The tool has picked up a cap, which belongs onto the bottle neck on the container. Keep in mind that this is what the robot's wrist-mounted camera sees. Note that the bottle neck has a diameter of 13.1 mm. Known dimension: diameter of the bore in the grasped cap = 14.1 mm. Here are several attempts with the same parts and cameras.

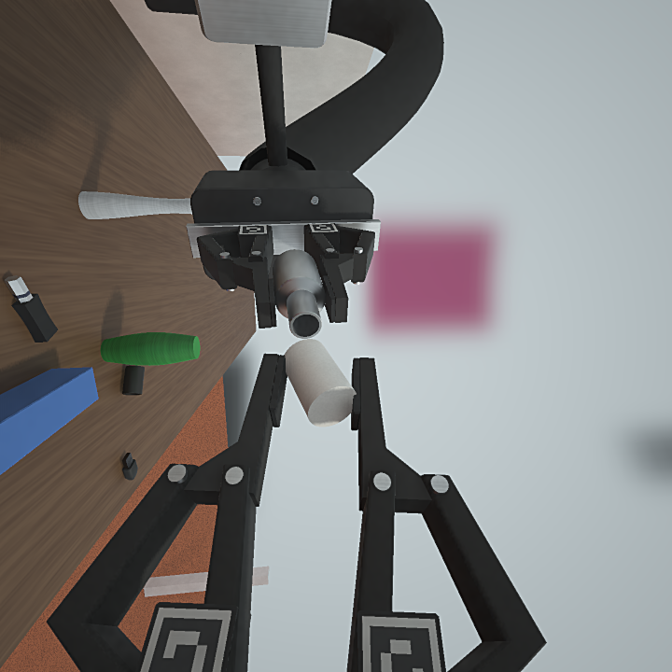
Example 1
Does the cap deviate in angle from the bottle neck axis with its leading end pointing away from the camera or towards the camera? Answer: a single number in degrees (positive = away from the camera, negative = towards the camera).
-2

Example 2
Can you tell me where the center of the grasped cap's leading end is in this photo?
[304, 357]

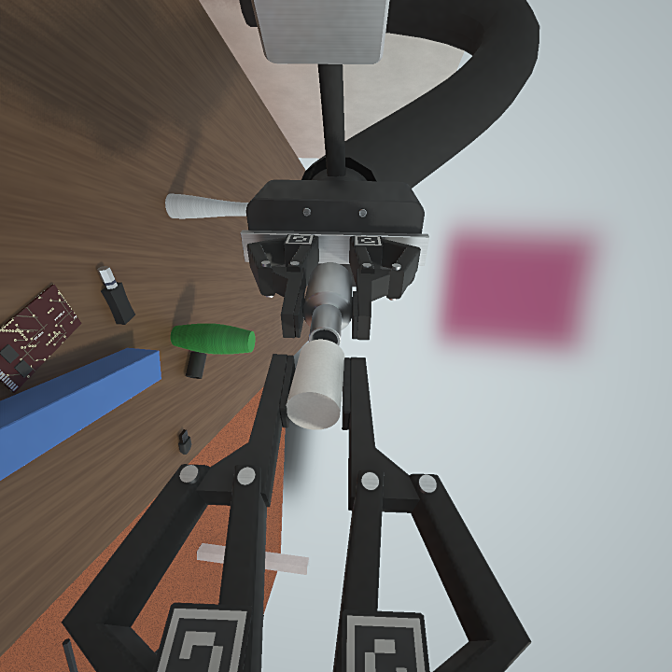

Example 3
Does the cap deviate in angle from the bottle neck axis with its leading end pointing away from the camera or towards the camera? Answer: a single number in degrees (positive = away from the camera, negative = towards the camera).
0

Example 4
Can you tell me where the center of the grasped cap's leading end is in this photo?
[322, 357]

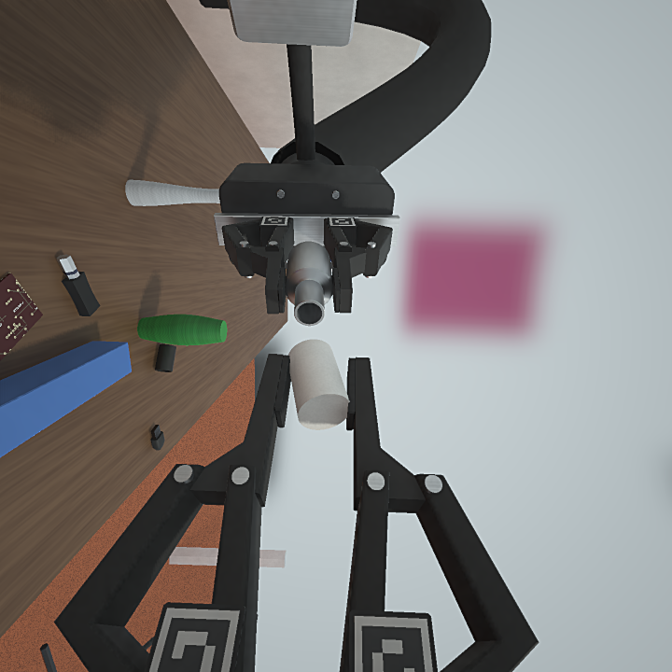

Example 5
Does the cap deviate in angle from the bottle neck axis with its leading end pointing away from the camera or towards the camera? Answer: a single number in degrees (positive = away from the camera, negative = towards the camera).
-2

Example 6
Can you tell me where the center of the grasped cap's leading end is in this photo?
[310, 356]

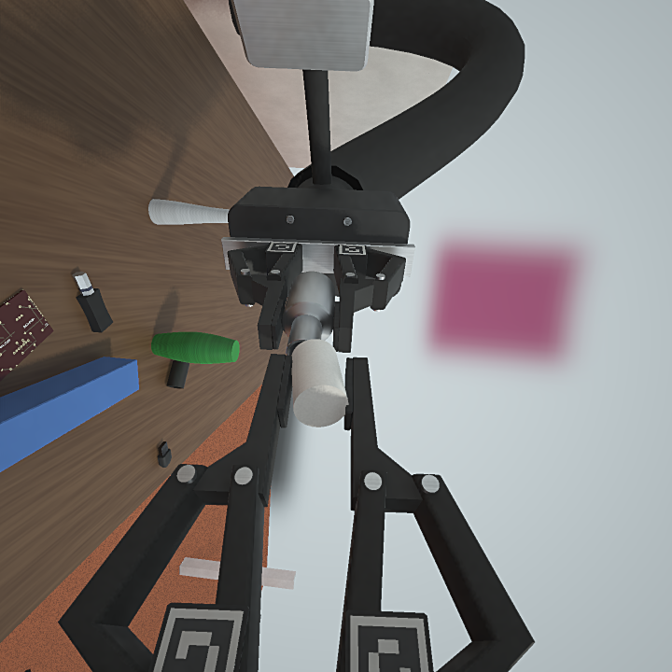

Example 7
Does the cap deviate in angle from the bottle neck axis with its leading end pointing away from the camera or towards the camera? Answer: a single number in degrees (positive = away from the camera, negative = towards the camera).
+5

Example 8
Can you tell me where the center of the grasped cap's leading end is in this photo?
[314, 358]

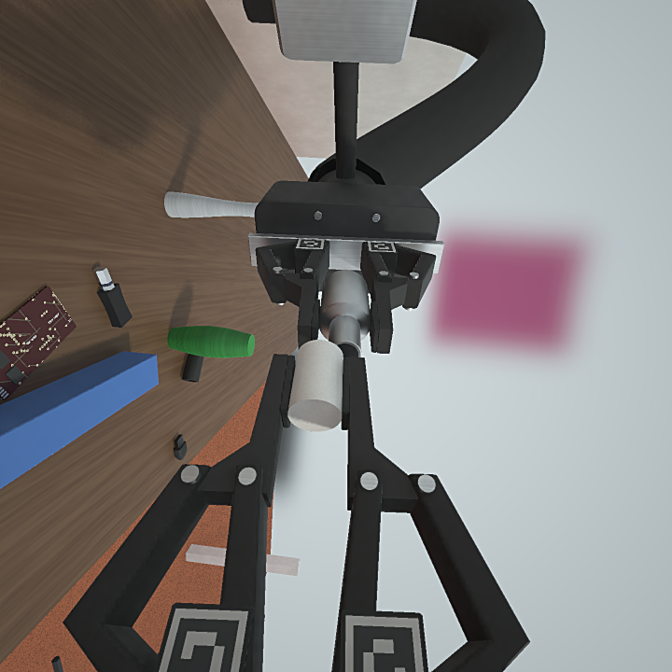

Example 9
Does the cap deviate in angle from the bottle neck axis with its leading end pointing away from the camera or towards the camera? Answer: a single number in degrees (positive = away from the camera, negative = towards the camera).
-6

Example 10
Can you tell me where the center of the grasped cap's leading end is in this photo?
[320, 356]
